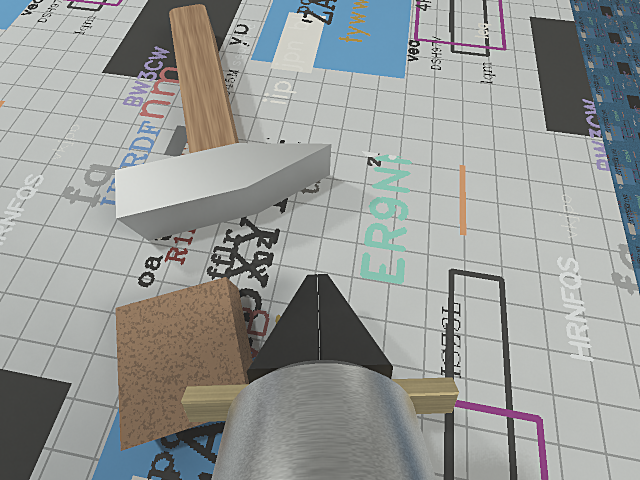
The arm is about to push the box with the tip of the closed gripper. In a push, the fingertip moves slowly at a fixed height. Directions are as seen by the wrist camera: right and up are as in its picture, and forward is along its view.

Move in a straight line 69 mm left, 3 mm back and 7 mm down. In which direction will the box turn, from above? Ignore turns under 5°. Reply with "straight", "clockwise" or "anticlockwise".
anticlockwise
